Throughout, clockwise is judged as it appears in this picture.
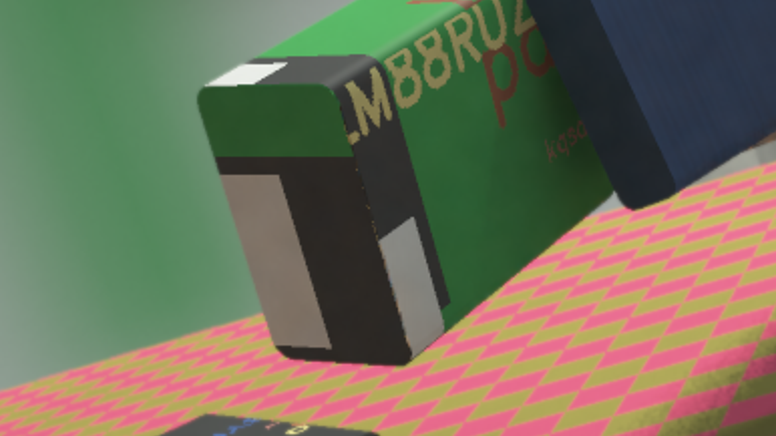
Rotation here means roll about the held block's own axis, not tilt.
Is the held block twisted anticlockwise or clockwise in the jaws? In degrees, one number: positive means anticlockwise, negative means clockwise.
-18
